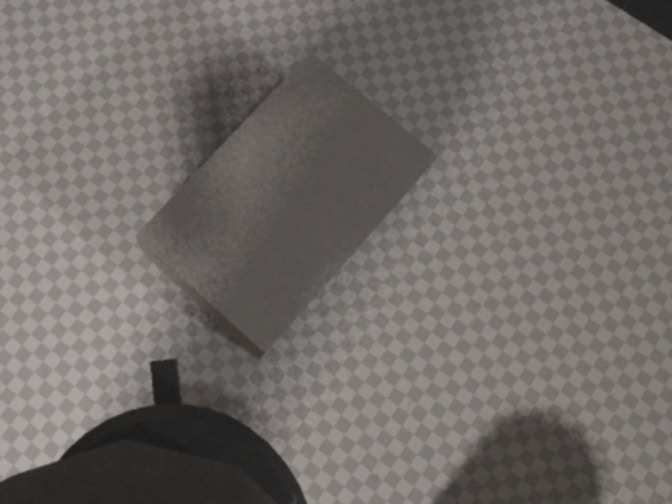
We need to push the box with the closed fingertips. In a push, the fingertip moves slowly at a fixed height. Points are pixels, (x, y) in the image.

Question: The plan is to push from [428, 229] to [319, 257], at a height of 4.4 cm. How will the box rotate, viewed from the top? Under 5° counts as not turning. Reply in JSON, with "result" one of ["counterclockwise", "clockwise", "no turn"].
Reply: {"result": "clockwise"}

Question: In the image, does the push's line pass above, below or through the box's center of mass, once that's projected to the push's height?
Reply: Below it

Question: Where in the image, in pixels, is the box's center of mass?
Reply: [284, 208]

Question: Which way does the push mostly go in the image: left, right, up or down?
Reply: left
